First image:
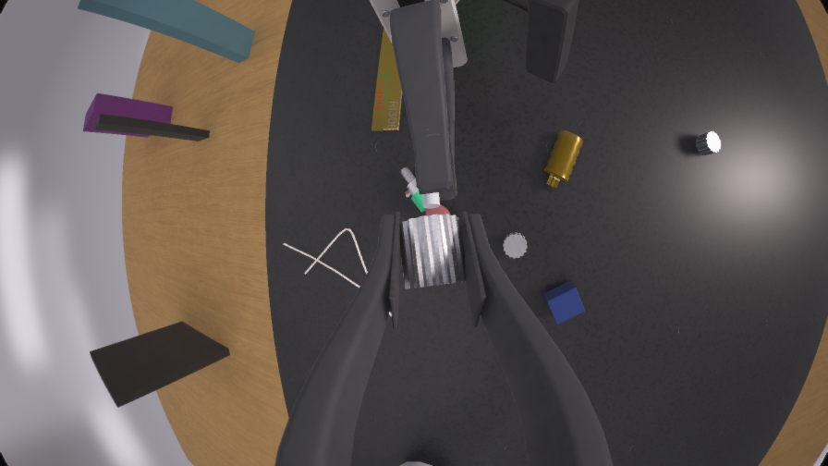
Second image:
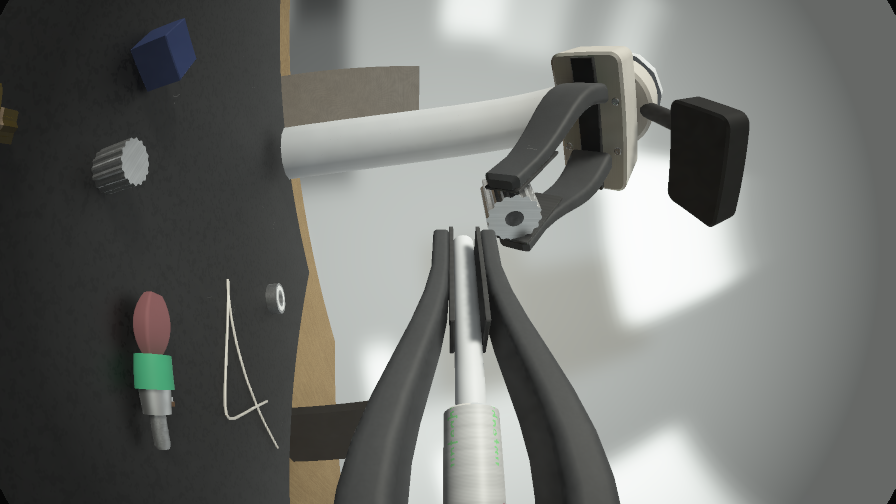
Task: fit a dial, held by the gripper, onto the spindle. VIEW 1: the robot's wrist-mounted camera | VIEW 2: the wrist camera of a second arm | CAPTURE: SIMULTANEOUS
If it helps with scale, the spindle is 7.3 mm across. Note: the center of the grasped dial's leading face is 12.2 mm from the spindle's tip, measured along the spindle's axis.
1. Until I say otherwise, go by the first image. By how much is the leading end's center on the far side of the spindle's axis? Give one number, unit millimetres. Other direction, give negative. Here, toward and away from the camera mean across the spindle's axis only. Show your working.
The first image: leading end at [428, 222], spindle at [431, 206]
The second image: leading end at [514, 218], spindle at [462, 243]
Let g be the gap along the axis, d the offset away from the first image's camera, and s the offset to the right in the first image
s ≈ -1.7 mm
In the first image it looks 5.8 mm out along the axis: 0.96 g + 0.28 d = 5.8
In the second image it looks 20.8 mm across the axis (right is positive): -0.99 d - 0.13 s = 20.8
Solving: g = 12.1 mm, d = -20.8 mm
Answer: -20.8
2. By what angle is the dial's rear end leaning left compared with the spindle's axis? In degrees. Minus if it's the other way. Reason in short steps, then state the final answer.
Leading end at [428, 222]
20 mm back along its center line: [435, 278]
If it were straight, that would be at [431, 278]
The difference has a component of 3.9 px right
At about 2.86 px/mm, that's 3.9 / 2.86 = 1.4 mm
Its rear end leans asin(1.4 / 20) = 4° that way, so its leading end points left
Answer: -4
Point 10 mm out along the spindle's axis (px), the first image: [433, 228]
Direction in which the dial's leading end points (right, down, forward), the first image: [-0.12, -0.97, 0.19]
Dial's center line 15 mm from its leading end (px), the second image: [507, 197]
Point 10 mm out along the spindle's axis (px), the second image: [461, 227]
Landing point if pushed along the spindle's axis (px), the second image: [520, 237]
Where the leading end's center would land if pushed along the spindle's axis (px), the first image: [426, 190]
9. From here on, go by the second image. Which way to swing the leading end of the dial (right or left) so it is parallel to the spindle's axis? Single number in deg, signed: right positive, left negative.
-1
